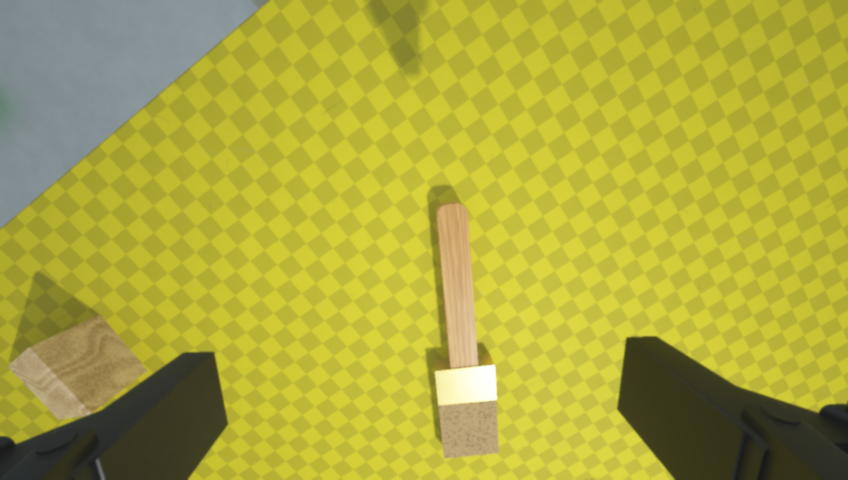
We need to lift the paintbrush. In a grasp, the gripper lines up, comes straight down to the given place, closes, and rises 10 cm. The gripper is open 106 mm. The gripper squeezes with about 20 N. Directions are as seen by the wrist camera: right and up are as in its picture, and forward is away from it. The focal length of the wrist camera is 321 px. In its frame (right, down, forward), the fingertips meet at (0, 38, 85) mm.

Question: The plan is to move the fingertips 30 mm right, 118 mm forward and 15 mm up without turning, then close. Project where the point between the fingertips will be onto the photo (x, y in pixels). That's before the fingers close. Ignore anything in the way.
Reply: (470, 274)

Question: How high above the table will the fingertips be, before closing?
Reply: 6 mm

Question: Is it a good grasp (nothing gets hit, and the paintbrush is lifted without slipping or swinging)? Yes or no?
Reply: Yes

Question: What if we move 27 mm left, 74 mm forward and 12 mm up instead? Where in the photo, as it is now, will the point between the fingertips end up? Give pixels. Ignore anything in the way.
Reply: (368, 291)

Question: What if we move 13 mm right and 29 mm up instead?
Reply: (473, 270)

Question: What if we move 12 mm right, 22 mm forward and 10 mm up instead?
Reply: (458, 322)

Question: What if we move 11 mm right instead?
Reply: (463, 381)

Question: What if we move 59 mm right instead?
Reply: (644, 381)

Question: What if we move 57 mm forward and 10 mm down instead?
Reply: (424, 346)

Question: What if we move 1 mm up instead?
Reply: (423, 377)
